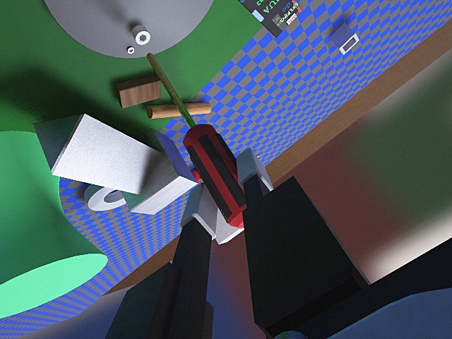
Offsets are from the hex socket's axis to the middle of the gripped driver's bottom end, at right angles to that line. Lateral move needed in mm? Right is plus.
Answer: 2.4 mm
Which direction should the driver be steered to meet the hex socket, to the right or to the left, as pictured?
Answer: It should be steered to the right.
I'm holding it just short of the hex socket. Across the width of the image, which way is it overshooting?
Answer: To the left.
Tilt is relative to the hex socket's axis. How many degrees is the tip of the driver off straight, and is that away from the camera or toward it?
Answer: 4°, away from the camera
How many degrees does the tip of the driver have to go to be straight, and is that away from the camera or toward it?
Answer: 4°, toward the camera
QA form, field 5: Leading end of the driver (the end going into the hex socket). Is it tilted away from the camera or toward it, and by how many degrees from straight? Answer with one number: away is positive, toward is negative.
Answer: 4°
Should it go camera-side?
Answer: Yes.
